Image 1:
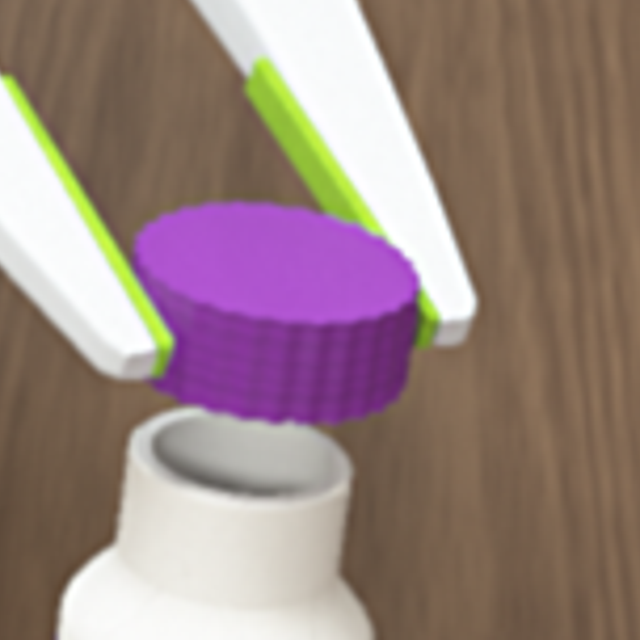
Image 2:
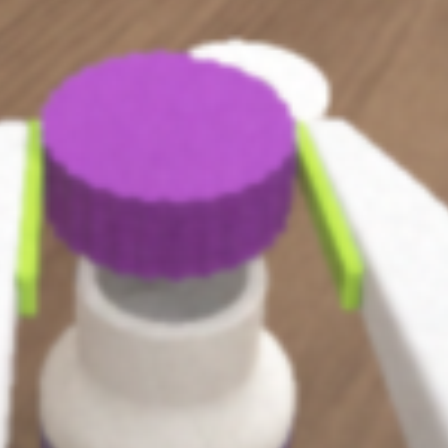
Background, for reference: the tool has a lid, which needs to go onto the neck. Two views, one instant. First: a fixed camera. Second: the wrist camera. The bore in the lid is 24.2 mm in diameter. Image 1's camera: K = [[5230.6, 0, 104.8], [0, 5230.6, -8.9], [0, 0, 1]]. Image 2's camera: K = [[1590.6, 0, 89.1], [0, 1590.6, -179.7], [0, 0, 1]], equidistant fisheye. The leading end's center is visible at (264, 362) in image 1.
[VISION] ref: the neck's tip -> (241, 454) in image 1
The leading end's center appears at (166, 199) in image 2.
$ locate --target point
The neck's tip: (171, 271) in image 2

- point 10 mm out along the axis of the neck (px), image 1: (253, 364)
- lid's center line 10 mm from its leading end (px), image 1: (277, 271)
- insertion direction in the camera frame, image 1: [-0.11, 0.93, 0.35]
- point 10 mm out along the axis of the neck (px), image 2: (174, 206)
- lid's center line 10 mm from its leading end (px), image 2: (169, 129)
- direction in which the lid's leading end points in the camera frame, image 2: [0.00, 0.91, 0.42]
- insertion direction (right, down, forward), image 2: [0.00, 0.91, 0.42]
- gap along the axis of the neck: 11 mm
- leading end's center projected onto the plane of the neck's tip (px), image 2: (164, 268)
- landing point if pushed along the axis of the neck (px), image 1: (251, 456)

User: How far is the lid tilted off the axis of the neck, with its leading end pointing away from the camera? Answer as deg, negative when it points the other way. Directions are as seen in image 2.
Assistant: 0

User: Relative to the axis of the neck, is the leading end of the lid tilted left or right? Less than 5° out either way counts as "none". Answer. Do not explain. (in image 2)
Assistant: none
